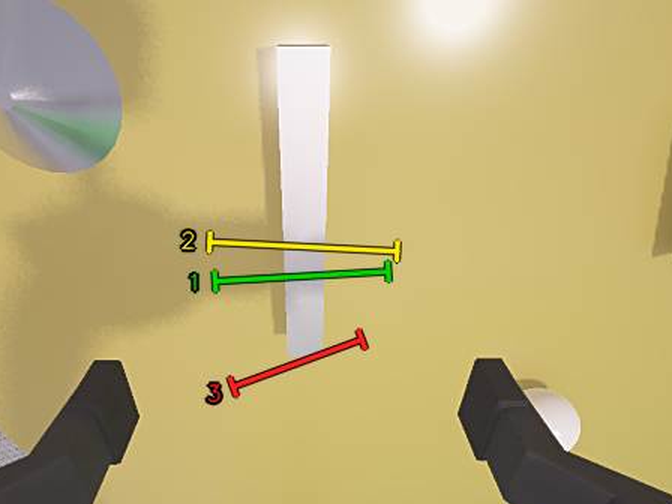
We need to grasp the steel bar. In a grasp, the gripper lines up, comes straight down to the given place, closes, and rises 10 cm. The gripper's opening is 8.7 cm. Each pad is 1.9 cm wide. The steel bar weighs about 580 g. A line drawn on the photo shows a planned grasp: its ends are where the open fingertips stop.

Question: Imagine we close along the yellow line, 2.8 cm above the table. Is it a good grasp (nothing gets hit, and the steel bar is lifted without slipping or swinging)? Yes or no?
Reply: No
